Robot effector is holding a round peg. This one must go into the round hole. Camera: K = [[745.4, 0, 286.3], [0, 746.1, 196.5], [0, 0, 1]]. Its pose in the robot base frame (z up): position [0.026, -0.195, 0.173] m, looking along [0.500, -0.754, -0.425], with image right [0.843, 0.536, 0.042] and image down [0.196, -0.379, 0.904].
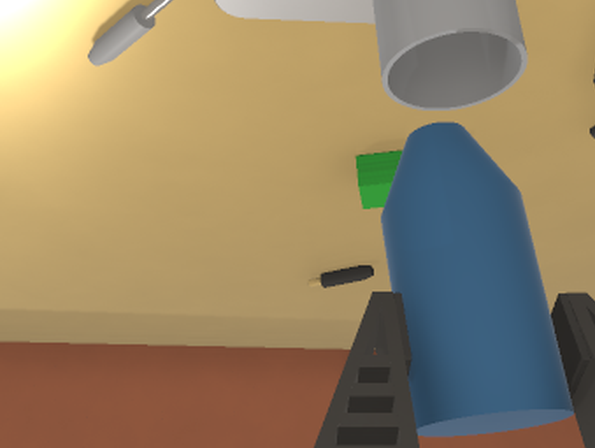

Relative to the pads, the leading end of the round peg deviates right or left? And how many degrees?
left, 4.8°
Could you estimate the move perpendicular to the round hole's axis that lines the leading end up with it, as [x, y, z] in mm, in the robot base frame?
[3.5, 4.9, 0.0]
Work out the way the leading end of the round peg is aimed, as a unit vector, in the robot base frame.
[-0.04, -0.02, -1.00]
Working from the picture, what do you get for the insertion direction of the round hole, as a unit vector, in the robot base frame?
[0.00, 0.00, -1.00]
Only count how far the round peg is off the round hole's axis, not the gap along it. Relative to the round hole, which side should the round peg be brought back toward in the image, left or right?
Right
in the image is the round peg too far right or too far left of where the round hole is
too far left
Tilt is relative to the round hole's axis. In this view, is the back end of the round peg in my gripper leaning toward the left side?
No
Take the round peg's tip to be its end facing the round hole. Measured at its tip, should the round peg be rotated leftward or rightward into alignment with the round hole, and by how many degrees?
Rightward, 2.4°
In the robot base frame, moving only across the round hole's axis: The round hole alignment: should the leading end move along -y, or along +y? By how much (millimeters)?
+y, 4.9 mm
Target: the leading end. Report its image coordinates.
(436, 137)
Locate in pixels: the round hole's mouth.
(453, 73)
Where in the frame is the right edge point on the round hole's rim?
(521, 60)
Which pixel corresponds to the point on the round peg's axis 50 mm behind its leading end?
(480, 363)
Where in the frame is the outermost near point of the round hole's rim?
(448, 34)
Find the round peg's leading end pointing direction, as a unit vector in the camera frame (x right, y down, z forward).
[-0.08, -0.90, 0.42]
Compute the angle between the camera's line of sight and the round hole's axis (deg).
57.0°
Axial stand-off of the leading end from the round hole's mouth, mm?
15.1 mm
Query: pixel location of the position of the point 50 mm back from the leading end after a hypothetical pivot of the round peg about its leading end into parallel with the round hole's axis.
(469, 363)
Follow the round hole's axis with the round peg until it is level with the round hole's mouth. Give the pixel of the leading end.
(427, 79)
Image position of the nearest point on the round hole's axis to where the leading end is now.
(463, 131)
